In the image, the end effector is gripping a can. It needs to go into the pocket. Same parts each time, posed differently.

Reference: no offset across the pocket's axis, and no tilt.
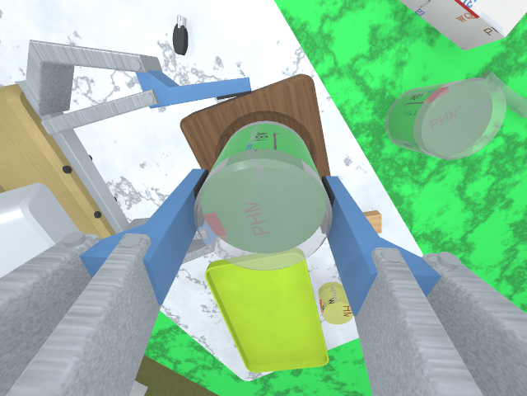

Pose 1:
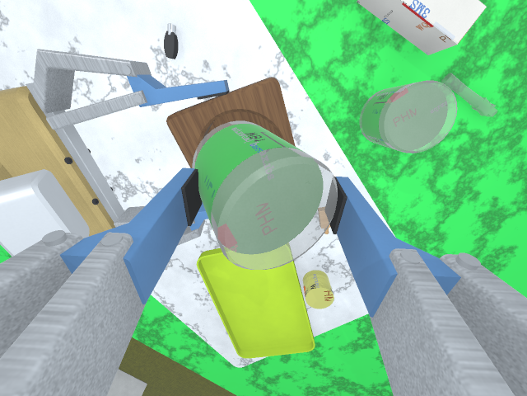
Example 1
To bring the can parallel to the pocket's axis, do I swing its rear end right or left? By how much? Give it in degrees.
25 degrees left

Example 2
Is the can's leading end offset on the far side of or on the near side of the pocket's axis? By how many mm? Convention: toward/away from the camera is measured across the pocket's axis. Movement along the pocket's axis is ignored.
2.8 mm to the near side

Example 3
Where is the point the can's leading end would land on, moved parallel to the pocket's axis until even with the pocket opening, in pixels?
(241, 152)

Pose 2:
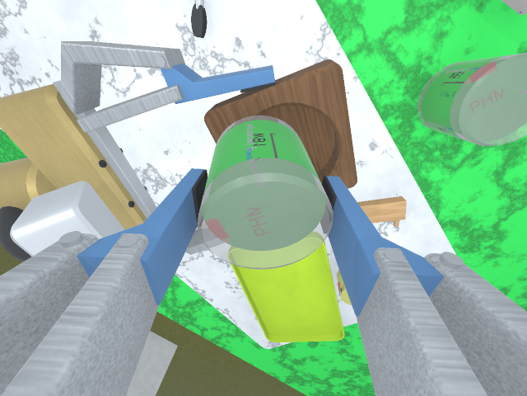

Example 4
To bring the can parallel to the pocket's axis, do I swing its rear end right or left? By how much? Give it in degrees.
9 degrees left

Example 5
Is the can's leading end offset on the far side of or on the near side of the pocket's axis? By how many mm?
1.5 mm to the far side

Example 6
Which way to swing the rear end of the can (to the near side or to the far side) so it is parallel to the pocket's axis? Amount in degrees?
0 degrees

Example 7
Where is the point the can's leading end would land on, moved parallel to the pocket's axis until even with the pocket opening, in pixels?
(260, 155)

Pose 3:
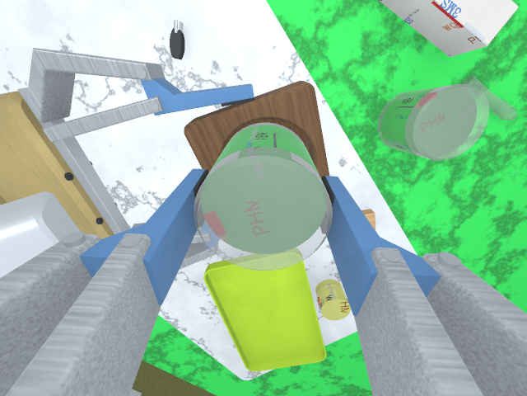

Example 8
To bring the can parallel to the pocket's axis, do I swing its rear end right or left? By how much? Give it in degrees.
2 degrees right

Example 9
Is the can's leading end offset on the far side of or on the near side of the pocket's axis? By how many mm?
2.7 mm to the near side

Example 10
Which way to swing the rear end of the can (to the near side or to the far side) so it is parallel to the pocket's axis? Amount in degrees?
2 degrees to the far side

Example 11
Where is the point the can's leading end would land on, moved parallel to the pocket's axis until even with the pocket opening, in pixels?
(265, 165)

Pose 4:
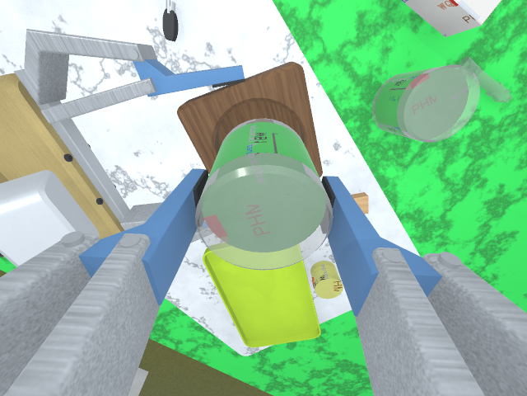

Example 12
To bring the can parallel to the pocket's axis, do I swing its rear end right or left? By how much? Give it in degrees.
0 degrees

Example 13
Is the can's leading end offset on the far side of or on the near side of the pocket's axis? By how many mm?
2.5 mm to the far side

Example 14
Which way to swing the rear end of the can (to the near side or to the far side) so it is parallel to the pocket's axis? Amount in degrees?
0 degrees

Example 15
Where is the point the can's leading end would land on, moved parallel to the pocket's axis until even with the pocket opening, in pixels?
(262, 153)

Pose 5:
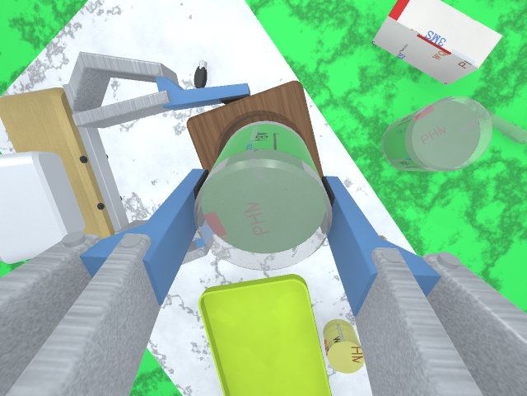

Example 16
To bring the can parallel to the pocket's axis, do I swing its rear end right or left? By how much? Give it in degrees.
4 degrees left

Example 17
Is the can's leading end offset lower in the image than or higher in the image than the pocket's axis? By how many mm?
0.7 mm lower

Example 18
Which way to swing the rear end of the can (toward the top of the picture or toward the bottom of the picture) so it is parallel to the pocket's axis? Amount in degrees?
14 degrees up

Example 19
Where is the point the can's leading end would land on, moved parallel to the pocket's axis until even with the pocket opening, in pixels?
(267, 162)
